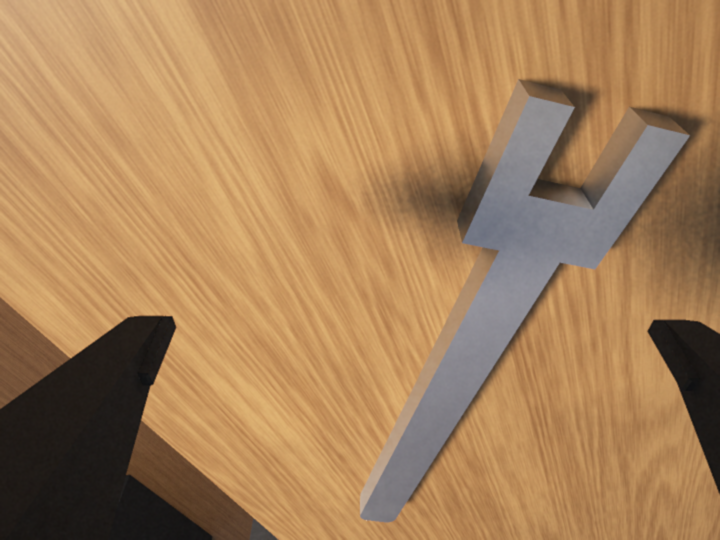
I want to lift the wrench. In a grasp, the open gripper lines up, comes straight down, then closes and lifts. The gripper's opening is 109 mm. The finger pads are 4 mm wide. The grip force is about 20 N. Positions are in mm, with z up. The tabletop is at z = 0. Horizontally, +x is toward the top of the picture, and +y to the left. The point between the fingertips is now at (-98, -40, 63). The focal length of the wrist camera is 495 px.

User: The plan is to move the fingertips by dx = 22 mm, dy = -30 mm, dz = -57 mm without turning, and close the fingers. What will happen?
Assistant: It swings in the fingers, since they grip too far from its center of mass.

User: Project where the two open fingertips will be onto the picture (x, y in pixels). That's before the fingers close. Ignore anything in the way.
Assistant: (320, 127) and (699, 128)

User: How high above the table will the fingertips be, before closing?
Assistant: 6 mm

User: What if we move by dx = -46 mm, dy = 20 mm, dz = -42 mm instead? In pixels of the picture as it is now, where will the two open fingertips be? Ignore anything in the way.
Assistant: (186, 324) and (493, 326)
